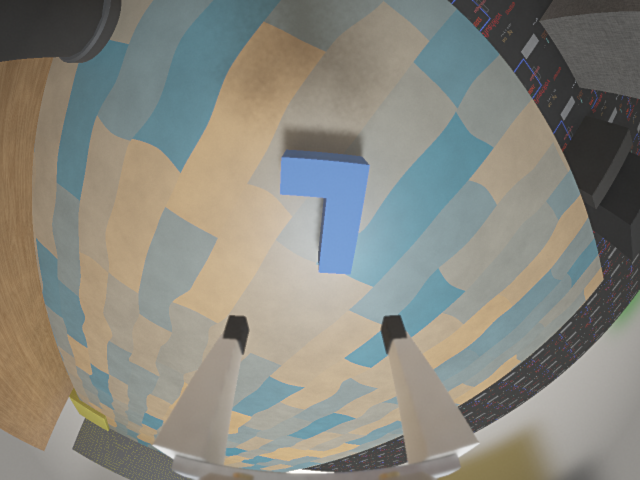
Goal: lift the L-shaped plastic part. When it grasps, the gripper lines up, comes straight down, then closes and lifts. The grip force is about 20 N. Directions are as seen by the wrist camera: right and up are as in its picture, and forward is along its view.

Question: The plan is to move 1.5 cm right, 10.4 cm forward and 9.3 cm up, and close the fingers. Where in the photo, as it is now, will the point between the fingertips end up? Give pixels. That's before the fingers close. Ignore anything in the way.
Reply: (334, 176)

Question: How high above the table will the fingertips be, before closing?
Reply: 0.2 cm

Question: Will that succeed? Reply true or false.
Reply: false

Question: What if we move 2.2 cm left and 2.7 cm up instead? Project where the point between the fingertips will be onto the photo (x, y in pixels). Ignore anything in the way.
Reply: (265, 266)

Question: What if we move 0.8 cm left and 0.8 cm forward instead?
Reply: (299, 319)
